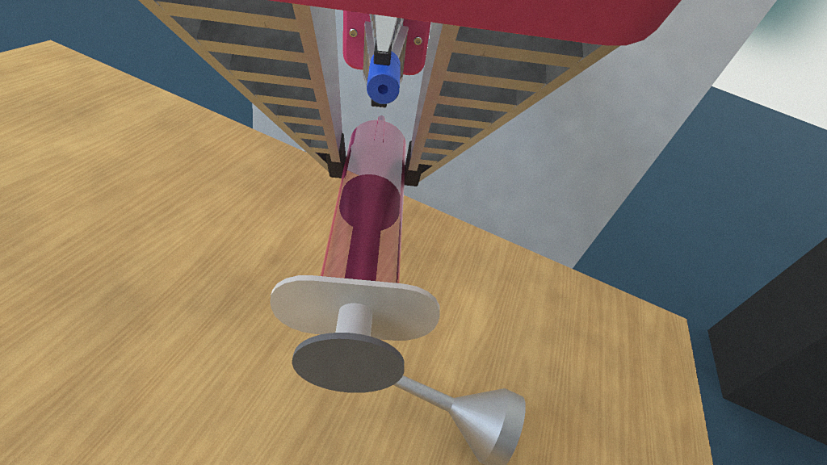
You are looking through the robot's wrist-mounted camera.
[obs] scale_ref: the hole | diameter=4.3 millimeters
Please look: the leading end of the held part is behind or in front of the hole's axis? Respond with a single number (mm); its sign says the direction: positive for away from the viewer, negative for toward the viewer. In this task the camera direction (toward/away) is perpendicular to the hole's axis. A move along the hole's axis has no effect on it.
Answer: +6
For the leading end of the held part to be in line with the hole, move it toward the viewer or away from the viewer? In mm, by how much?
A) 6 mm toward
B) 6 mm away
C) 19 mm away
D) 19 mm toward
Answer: A
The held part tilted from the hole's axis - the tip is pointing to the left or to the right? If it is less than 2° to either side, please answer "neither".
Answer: neither
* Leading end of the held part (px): [381, 118]
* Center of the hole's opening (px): [383, 89]
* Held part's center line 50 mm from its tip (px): [370, 198]
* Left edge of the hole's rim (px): [377, 88]
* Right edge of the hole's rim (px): [388, 90]
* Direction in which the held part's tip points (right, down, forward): [0.02, -0.72, 0.70]
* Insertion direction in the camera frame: [0.00, -0.72, 0.69]
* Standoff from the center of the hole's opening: 12 mm
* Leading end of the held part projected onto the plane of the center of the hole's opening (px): [382, 103]
